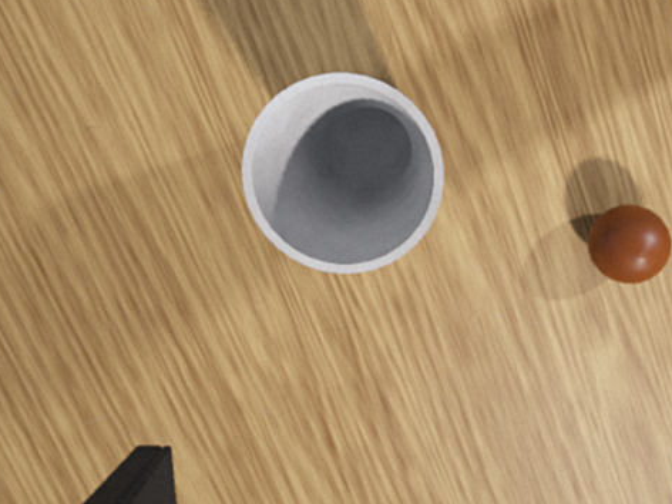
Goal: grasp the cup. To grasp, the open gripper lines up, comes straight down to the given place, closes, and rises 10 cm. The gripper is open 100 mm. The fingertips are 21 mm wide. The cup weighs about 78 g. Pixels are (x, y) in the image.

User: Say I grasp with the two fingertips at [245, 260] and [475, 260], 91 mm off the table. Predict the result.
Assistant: It slips out as the fingers close.
